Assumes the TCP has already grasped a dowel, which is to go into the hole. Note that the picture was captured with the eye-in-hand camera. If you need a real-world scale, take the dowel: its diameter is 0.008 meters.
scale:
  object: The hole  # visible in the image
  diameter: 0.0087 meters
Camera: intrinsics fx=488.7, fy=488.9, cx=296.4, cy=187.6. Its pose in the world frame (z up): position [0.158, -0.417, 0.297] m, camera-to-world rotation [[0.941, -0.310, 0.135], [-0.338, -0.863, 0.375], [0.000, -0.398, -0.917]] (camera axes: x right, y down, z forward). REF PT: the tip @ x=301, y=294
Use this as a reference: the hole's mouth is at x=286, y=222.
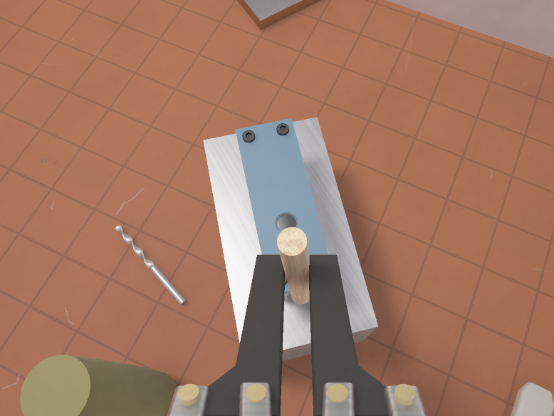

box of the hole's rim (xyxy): [276, 213, 296, 232]
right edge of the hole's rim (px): x=296, y=222
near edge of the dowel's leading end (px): x=301, y=304
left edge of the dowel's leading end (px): x=291, y=294
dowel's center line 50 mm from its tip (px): x=295, y=261
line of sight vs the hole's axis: 19°
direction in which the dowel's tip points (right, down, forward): [0.04, 0.40, 0.92]
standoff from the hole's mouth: 3 mm
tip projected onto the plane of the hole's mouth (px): x=301, y=296

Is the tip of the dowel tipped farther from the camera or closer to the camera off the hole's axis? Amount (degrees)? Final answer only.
0°

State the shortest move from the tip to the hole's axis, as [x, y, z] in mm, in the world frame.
[4.9, 31.8, 0.0]

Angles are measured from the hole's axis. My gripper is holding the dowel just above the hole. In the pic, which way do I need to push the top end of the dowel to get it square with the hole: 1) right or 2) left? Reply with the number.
1

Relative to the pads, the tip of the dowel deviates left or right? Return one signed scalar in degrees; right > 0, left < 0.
2

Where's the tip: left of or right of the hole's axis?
right

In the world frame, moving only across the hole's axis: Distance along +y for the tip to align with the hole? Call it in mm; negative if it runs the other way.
32

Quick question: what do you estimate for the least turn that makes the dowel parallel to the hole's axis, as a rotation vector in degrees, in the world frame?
[1, 2, 0]

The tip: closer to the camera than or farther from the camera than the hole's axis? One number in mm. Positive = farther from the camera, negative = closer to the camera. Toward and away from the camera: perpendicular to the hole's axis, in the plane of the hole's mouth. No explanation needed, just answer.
-32

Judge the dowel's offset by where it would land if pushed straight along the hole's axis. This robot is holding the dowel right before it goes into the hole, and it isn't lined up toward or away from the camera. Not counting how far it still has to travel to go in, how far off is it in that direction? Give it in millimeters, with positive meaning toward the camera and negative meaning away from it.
+32 mm
